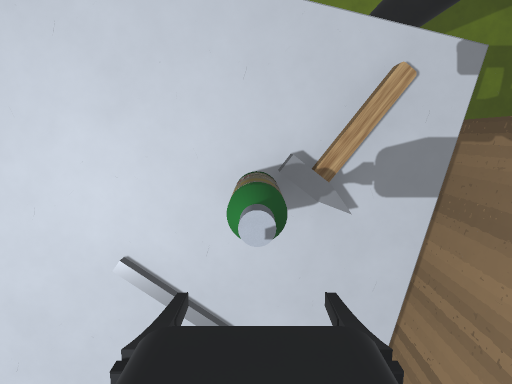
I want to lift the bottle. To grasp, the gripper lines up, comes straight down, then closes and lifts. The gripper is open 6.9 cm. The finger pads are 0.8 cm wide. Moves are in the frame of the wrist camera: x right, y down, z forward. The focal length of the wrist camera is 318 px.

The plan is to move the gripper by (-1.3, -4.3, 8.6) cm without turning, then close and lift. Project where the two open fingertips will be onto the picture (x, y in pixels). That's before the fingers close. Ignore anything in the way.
(194, 207) and (283, 206)

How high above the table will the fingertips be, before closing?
12.7 cm

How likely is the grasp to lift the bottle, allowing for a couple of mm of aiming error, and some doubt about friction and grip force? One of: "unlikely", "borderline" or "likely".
unlikely

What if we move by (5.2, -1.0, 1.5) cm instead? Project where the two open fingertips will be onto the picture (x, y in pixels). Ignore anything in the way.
(288, 271) and (413, 271)

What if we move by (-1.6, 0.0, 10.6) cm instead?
(196, 256) and (278, 256)
